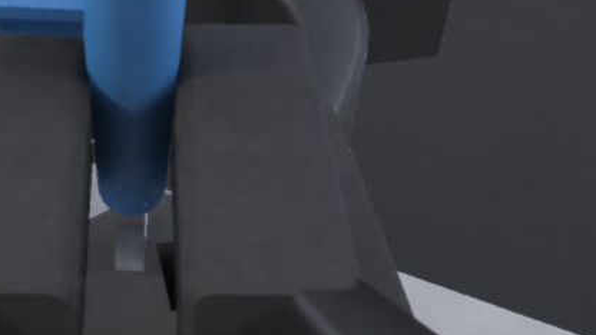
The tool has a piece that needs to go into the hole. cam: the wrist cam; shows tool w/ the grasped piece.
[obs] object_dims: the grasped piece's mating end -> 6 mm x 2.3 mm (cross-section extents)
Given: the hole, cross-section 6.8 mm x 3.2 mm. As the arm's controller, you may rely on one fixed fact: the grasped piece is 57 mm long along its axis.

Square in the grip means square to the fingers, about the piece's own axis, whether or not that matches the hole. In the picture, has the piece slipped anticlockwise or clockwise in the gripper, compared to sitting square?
clockwise
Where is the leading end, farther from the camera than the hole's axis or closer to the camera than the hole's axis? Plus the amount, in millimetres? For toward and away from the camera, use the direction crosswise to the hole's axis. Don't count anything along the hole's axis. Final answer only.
farther, 2 mm
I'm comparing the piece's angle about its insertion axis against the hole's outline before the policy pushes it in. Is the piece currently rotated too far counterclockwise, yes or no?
No.
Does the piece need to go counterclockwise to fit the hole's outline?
Yes
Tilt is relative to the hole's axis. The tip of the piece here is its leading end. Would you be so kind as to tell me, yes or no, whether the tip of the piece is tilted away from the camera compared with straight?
Yes
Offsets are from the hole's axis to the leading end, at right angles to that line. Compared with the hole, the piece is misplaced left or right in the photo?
Left
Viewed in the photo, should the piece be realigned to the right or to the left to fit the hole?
Right
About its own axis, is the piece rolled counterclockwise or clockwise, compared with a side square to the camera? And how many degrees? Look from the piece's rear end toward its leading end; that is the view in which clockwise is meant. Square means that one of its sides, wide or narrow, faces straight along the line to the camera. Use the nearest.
clockwise, 3 degrees
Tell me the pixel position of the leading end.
(131, 241)
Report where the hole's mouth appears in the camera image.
(181, 274)
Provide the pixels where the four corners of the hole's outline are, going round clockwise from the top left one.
(155, 244), (192, 238), (208, 305), (170, 311)
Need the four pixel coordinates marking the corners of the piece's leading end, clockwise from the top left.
(120, 210), (147, 211), (143, 272), (115, 271)
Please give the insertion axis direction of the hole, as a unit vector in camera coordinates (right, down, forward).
[-0.02, 0.74, 0.67]
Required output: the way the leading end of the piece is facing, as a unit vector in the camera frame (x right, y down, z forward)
[-0.02, 0.69, 0.73]
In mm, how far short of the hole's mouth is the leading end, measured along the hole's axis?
2 mm
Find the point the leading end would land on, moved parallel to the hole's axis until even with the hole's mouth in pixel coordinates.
(131, 254)
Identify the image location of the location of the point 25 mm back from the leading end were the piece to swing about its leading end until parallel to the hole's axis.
(130, 22)
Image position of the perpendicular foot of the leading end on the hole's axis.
(182, 261)
